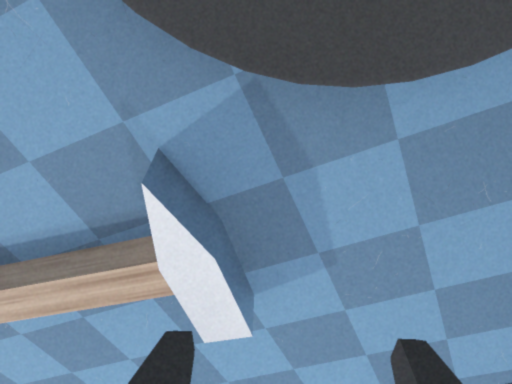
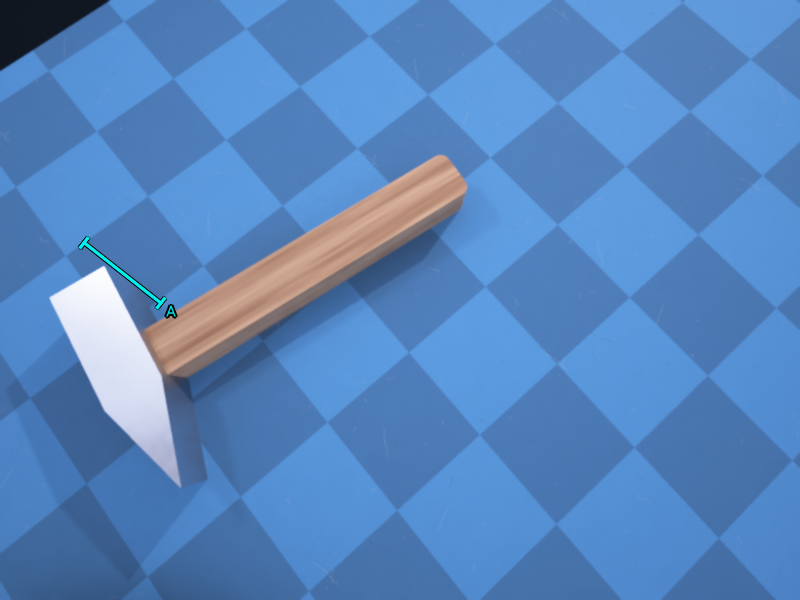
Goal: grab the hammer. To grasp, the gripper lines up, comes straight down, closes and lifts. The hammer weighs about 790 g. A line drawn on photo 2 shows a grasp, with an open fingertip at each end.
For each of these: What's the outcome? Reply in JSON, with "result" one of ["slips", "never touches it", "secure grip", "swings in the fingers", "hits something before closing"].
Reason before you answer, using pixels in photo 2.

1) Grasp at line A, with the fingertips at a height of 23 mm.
Open fingertips: (84, 242) and (160, 303)
Way in: clear.
The fingers overlap it by 8 mm from their tips.
They meet a corner or a slope.
That's too steep for friction to hold.
Answer: {"result": "slips"}
